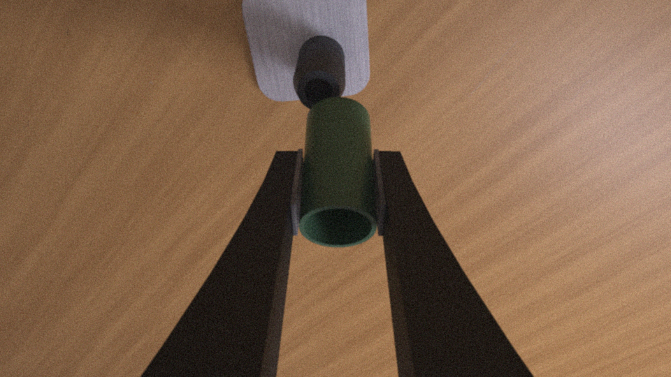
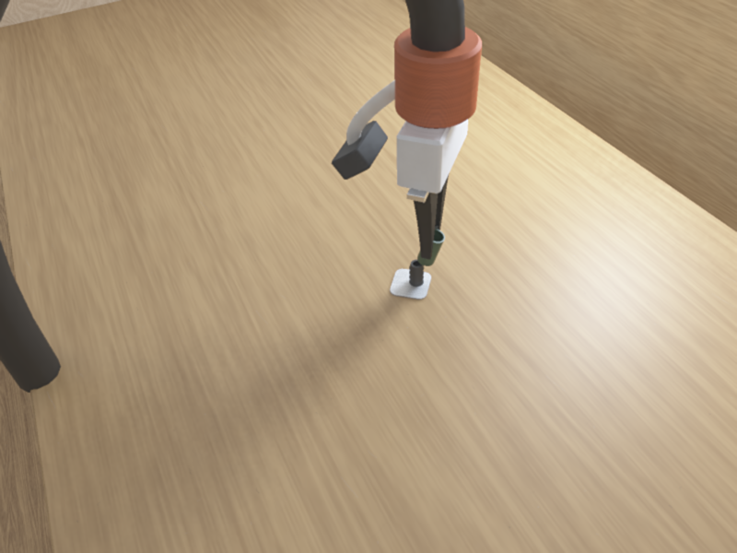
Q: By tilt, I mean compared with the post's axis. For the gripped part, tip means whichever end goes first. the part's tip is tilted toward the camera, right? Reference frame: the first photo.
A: yes
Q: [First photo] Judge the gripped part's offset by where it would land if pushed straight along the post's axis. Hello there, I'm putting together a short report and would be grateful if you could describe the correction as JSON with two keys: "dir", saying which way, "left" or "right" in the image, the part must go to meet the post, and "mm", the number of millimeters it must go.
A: {"dir": "left", "mm": 7}
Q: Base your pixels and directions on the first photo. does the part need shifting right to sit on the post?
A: no
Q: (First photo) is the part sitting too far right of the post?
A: yes
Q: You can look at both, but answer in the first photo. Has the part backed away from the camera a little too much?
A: Yes
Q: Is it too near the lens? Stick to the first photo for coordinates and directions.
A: No
